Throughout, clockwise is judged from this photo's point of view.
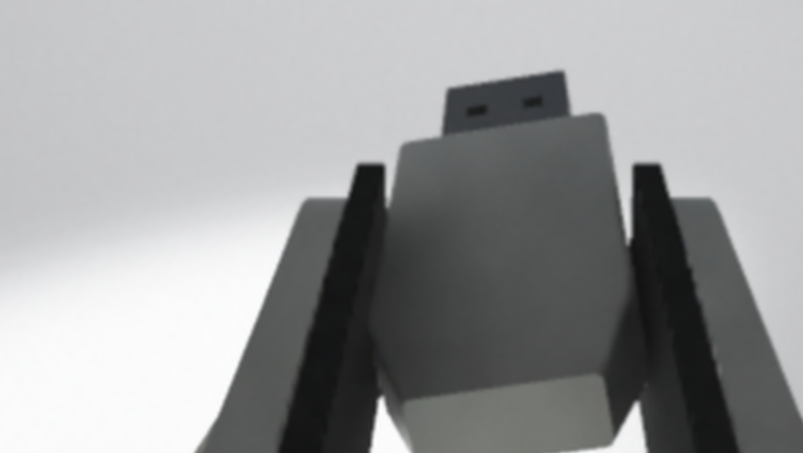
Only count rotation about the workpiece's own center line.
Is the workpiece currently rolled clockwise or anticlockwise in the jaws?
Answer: Anticlockwise
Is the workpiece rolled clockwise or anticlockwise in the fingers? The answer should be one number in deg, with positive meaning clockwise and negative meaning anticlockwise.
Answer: -10
